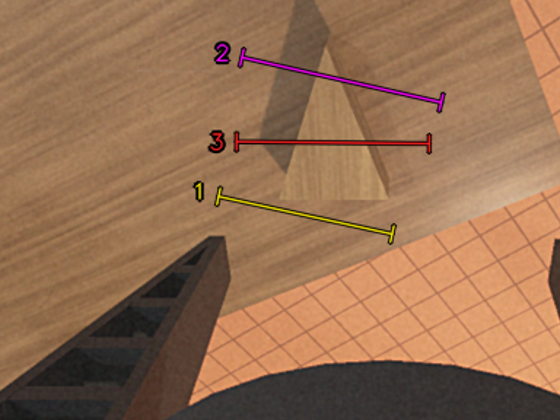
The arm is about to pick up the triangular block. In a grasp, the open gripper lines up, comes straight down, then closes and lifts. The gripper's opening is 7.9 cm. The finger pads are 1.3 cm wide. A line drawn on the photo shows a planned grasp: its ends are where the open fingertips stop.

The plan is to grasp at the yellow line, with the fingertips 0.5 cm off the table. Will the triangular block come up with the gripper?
No.
